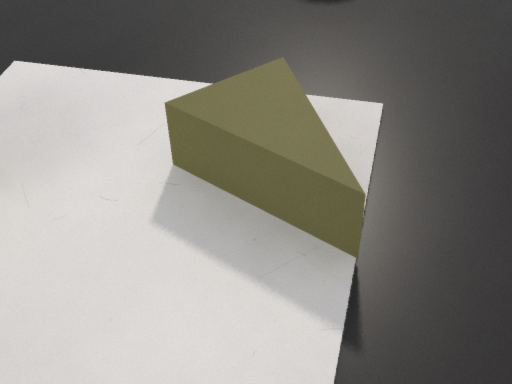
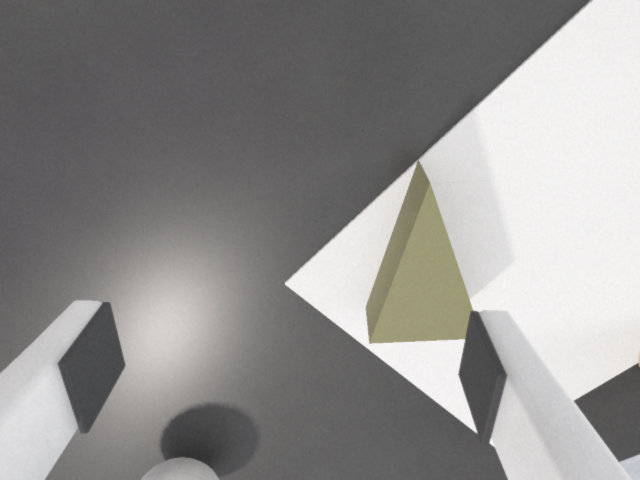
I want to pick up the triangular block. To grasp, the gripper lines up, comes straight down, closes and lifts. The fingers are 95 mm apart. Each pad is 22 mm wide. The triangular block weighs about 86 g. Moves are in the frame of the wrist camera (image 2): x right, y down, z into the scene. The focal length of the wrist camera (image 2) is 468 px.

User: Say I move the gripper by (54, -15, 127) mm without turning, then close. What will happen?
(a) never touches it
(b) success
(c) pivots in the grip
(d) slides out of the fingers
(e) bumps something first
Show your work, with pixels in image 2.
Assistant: Open fingertips: (316, 259) and (490, 263)
Their height above the table: 13 mm
Way in: clear.
The fingers overlap it by 21 mm from their tips.
Width at the pads: 42 mm
Once gripped, the pads press on it about 20° from head-on.
Weight: about 86 g
Center of mass: (421, 276), 7 mm horizontally from the middle of where it's gripped
The pads can hold that.
Answer: b

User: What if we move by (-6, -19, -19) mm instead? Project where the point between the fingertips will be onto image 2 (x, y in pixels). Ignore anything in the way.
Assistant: (258, 273)

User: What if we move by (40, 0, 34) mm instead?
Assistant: (412, 318)
